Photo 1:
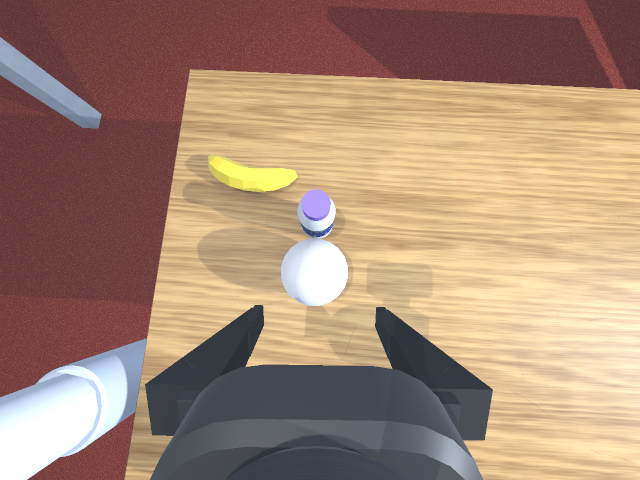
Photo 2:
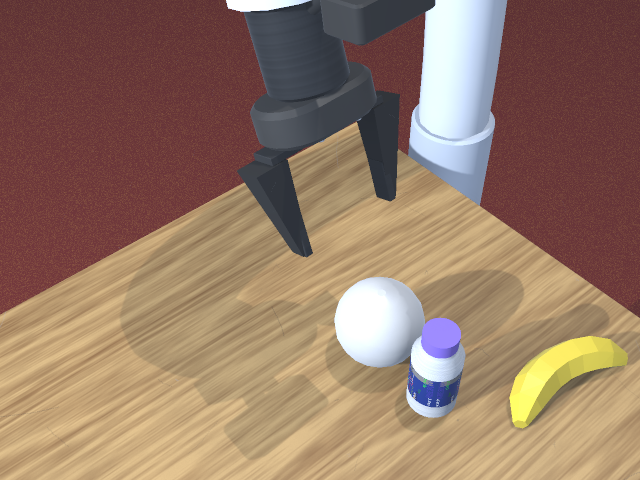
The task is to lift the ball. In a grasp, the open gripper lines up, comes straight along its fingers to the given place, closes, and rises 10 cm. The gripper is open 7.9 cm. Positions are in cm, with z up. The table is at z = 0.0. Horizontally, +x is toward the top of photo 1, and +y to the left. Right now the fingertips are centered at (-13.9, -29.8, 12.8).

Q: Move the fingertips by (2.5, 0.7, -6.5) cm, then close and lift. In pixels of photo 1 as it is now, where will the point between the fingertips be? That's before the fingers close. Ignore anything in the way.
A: (312, 280)

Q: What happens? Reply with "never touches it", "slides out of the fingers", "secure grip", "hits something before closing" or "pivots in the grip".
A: slides out of the fingers

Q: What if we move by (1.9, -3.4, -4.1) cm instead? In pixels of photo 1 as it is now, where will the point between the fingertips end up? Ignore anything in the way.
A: (357, 287)

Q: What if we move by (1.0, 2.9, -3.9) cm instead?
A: (286, 298)

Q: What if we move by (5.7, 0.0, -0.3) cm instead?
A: (319, 237)

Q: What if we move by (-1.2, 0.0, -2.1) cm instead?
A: (319, 328)

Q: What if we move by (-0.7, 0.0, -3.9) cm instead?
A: (319, 317)

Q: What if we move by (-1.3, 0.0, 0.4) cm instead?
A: (319, 336)

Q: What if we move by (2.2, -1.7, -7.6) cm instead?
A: (335, 283)

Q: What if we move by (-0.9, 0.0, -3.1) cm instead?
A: (319, 321)
